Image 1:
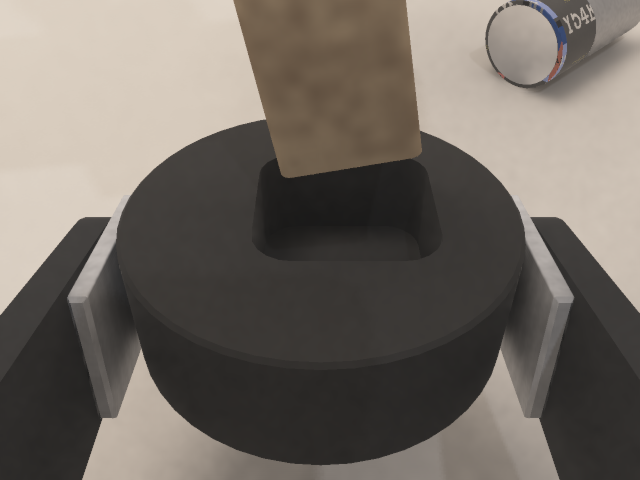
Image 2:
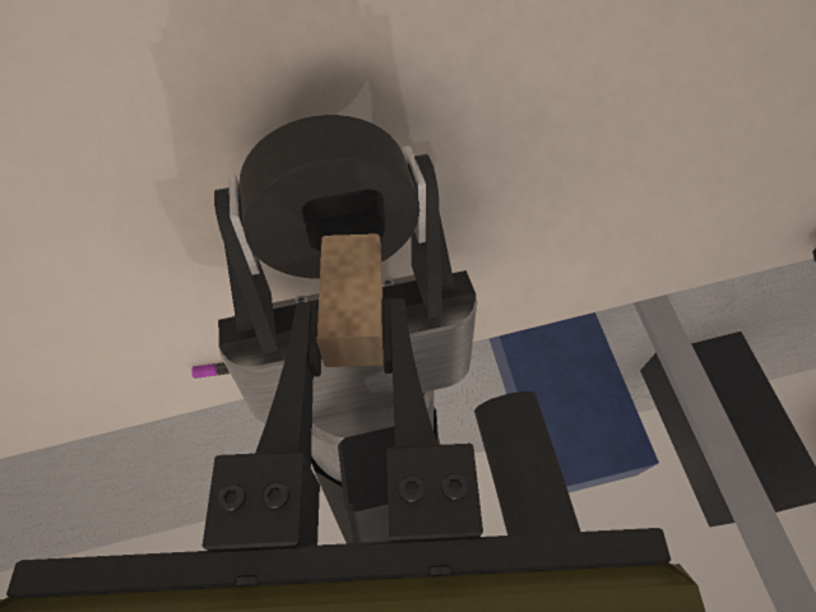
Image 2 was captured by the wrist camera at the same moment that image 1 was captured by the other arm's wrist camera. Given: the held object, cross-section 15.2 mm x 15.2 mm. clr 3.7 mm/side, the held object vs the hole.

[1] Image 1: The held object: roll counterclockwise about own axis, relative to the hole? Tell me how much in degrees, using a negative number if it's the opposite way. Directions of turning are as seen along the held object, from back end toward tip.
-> 0

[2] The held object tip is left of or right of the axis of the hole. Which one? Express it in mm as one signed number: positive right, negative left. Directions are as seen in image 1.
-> 0.2

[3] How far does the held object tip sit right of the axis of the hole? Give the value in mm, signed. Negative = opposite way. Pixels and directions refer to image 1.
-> 0.2

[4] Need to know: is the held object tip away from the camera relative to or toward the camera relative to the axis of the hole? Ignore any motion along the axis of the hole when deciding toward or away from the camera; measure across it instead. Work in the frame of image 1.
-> Toward

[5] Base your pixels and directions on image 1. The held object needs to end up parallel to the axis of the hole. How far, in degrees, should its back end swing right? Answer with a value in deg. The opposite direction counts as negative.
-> 11

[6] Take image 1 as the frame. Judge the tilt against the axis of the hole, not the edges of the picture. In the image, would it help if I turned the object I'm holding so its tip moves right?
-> No
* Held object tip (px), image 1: (348, 132)
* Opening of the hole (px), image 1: (345, 201)
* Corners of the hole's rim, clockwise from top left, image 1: (262, 154), (423, 154), (448, 260), (247, 260)
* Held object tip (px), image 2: (352, 252)
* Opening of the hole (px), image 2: (345, 221)
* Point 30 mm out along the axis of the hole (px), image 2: (366, 310)
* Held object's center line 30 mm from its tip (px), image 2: (352, 350)
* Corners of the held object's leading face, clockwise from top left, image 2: (321, 235), (379, 233), (382, 268), (328, 270)
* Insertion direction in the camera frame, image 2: [-0.23, -0.83, 0.51]
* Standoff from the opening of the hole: 10.5 mm
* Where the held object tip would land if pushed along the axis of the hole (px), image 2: (346, 223)
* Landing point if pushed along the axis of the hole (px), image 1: (346, 206)

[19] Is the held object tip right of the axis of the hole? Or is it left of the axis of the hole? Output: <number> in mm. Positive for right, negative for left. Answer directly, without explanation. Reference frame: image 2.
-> 0.1

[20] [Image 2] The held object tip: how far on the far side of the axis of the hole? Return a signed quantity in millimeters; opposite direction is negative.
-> 0.9

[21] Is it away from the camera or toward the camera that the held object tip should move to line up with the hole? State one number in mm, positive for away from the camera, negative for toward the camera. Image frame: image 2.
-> -0.9
